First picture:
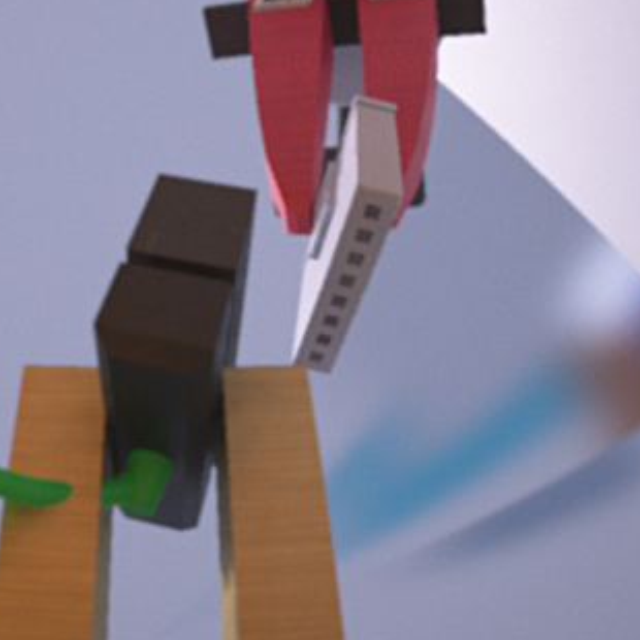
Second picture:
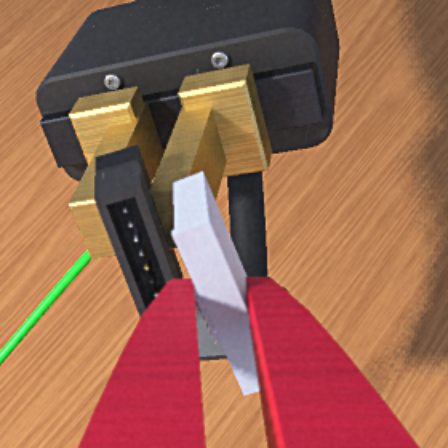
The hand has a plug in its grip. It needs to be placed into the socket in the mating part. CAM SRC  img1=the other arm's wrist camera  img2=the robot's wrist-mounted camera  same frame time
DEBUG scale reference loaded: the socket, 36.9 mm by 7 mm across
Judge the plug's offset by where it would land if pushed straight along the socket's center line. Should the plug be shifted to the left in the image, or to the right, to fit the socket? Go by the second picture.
It should be shifted to the left.

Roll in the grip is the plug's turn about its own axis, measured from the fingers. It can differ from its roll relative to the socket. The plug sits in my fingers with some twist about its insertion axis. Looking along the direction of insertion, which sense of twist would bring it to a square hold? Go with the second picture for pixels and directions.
Clockwise

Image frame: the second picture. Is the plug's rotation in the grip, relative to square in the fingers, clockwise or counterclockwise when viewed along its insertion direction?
Counterclockwise

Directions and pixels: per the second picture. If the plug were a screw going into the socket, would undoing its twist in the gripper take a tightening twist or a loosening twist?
It would take a tightening twist of 20.5 degrees.

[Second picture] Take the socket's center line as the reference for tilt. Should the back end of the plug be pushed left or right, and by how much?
Right, 2.4°

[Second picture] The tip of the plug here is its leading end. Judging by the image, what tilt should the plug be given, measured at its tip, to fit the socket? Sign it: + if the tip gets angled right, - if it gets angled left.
-2.4°

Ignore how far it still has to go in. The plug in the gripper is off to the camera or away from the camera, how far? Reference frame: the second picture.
To the camera, 10.4 mm.

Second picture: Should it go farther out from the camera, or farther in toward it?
Farther out from the camera, 10.4 mm.

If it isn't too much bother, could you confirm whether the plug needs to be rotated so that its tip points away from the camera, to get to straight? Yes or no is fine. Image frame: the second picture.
No

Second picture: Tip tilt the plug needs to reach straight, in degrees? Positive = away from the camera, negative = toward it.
-7.1°

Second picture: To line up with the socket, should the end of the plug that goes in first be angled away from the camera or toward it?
toward

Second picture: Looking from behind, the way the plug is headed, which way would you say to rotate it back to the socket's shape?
Clockwise.

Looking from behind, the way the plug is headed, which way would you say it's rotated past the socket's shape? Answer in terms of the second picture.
Counterclockwise.

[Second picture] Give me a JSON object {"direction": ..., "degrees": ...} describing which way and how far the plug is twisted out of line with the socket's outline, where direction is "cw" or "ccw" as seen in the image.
{"direction": "ccw", "degrees": 5.8}
